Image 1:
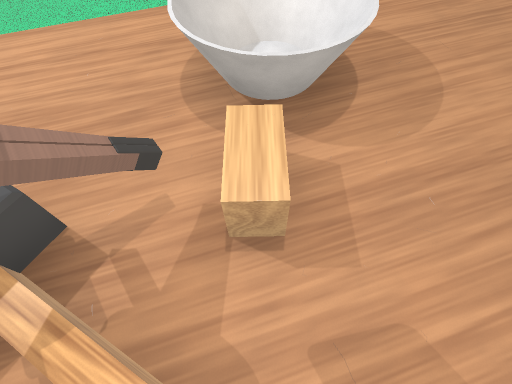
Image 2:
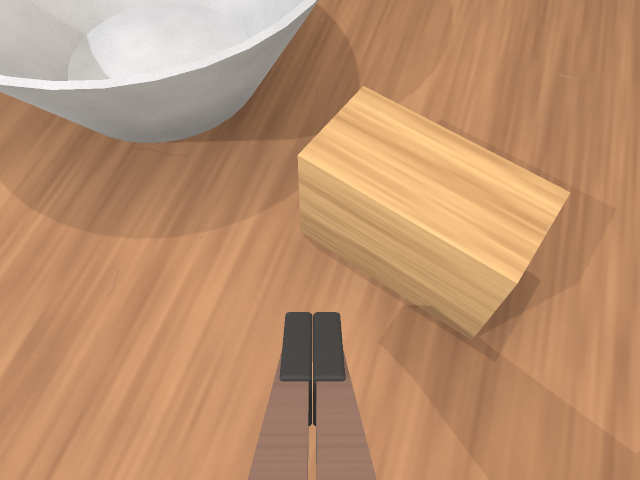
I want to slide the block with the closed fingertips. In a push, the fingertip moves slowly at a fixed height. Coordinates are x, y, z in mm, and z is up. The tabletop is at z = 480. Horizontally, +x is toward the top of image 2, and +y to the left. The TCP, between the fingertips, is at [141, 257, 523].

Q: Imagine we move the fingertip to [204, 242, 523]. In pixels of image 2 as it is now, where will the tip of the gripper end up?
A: [358, 150]

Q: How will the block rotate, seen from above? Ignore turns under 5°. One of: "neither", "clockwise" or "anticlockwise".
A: clockwise

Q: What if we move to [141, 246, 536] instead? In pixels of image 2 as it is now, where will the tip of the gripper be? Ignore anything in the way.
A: [357, 316]

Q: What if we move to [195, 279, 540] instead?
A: [239, 135]

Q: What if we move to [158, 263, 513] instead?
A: [295, 289]
